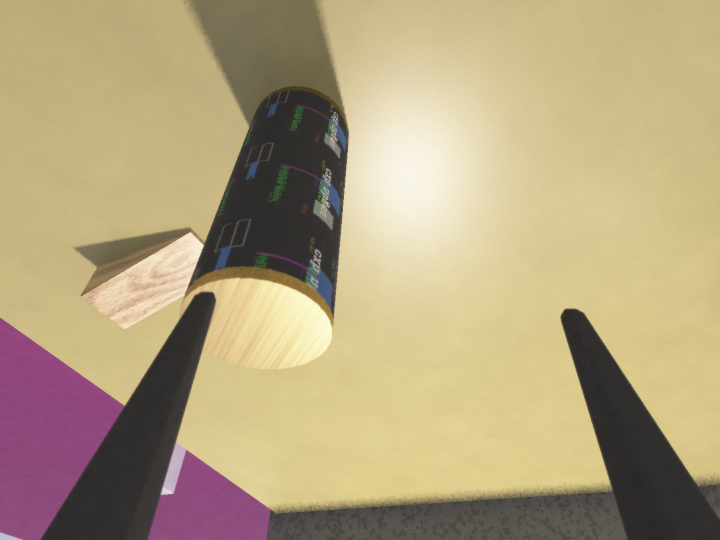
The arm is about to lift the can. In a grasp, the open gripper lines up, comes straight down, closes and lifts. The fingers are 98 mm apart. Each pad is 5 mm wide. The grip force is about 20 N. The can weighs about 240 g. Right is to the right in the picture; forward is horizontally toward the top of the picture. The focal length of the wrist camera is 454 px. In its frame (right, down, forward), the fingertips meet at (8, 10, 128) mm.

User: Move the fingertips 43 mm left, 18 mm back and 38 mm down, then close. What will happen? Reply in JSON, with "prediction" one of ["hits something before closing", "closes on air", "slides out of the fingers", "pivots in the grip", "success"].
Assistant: {"prediction": "success"}

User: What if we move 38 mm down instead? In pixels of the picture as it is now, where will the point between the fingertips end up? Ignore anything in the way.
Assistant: (387, 217)

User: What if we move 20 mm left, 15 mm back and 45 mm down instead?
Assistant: (332, 236)

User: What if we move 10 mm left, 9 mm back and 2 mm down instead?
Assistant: (354, 318)

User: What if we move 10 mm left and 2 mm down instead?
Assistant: (356, 298)
